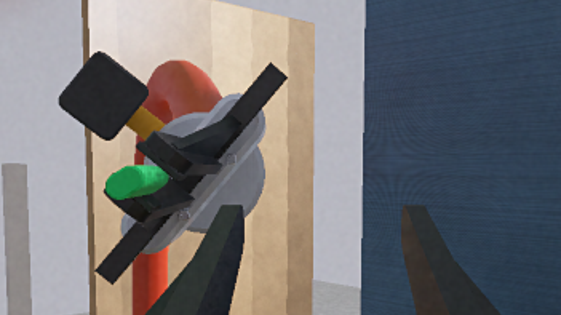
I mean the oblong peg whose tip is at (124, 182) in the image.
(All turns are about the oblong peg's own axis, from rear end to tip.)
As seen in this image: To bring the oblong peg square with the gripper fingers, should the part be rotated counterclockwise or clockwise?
Counterclockwise
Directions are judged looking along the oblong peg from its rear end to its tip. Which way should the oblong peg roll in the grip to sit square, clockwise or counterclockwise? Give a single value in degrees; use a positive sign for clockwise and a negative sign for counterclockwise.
17
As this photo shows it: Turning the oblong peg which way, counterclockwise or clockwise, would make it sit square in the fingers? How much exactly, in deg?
Counterclockwise, 17°
